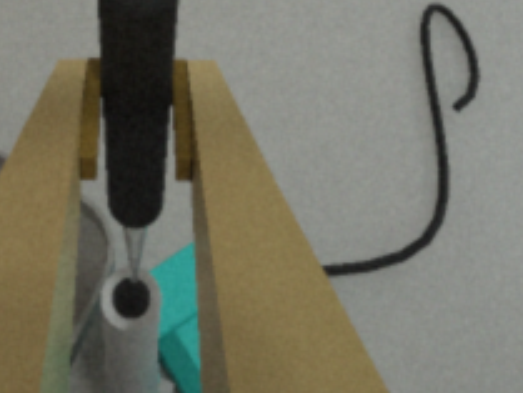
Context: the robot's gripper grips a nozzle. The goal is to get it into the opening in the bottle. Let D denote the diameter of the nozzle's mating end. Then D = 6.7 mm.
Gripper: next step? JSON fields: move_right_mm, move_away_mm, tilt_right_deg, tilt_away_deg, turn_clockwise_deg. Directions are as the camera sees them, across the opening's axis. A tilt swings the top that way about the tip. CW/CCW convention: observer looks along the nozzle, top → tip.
{"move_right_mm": -0.8, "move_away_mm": -0.4, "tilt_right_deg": 0, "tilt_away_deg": 0, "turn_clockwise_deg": 0}
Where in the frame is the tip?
(134, 279)
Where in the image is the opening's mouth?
(131, 297)
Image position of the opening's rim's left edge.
(111, 297)
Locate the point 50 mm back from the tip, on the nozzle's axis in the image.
(135, 195)
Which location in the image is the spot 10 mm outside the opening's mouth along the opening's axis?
(131, 284)
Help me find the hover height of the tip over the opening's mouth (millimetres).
12.2 mm
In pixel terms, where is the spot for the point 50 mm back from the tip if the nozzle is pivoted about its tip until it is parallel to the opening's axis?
(134, 195)
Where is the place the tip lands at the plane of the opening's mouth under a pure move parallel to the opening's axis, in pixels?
(134, 296)
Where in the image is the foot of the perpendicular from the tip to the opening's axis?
(131, 281)
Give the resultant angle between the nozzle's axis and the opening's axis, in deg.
0 deg
